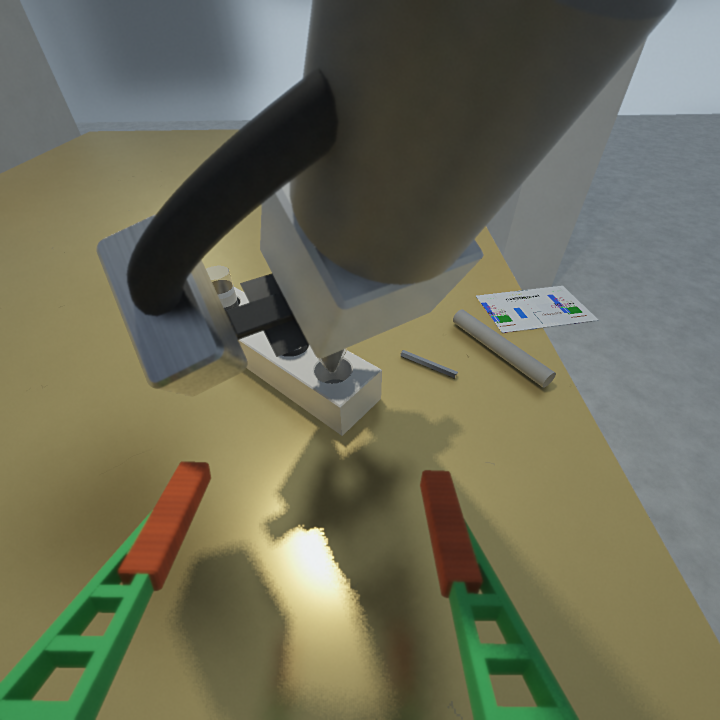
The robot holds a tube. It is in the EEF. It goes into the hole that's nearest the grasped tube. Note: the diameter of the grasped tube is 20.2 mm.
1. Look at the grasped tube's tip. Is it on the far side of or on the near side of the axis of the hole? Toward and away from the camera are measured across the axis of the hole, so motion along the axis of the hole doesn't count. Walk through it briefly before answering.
Leading end at [332, 370], hole at [332, 369]
Gap along the axis ≈ 0.2 mm
Pushed straight in, it lands at [332, 370]
Its miss has a component of 1.7 px to the near side
Scale that way ≈ 1.12 px/mm
Offset = 1.7 / 1.12 = 1.5 mm
Answer: near side
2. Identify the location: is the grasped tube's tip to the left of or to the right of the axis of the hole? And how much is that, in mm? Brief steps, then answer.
Leading end at [332, 370], hole at [332, 369]
Gap along the axis ≈ 0.2 mm
Pushed straight in, it lands at [332, 370]
Its miss has a component of 1.0 px left
Scale that way ≈ 1.6 px/mm
Offset = 1.0 / 1.6 = 0.6 mm
Answer: left, 0.6 mm
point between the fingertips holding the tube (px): [327, 328]
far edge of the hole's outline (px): [331, 356]
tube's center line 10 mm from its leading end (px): [331, 359]
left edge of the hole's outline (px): [314, 370]
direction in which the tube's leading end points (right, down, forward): [0.01, 0.73, 0.69]
